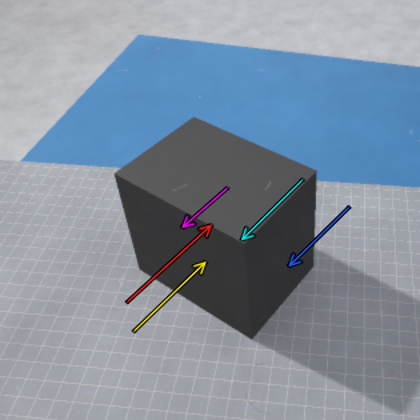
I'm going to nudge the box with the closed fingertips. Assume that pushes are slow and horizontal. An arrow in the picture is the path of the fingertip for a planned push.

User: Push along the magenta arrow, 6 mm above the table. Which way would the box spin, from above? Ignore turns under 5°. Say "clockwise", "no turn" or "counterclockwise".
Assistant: counterclockwise
